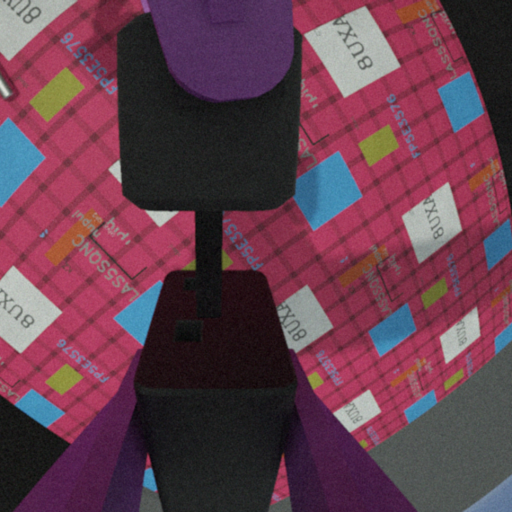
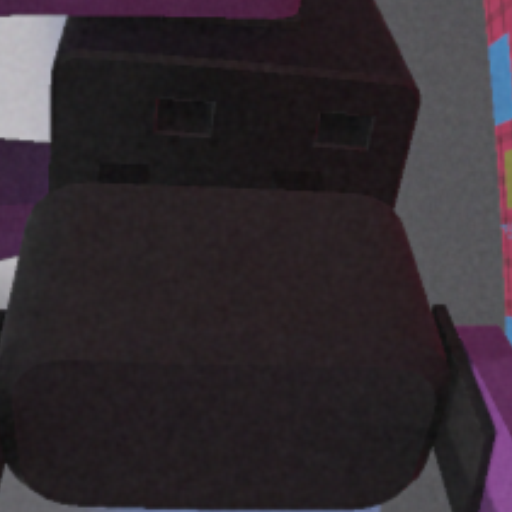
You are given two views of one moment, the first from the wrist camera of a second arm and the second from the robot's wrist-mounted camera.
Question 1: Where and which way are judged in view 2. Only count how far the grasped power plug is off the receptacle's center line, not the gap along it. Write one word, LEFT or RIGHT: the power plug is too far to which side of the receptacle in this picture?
LEFT
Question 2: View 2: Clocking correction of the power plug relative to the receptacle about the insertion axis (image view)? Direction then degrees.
CW 2 deg
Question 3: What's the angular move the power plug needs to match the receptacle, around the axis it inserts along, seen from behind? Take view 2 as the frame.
2 degrees clockwise
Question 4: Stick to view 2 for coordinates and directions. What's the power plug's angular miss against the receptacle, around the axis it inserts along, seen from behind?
2 degrees counterclockwise
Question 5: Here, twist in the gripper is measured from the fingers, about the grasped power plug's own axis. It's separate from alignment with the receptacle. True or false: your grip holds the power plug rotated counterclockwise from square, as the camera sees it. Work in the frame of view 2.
False
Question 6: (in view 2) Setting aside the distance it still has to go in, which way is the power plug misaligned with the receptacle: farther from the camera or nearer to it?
Farther
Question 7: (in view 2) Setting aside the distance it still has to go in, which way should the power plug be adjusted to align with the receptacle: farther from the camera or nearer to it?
Nearer
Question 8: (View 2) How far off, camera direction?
2 mm too far from the camera.
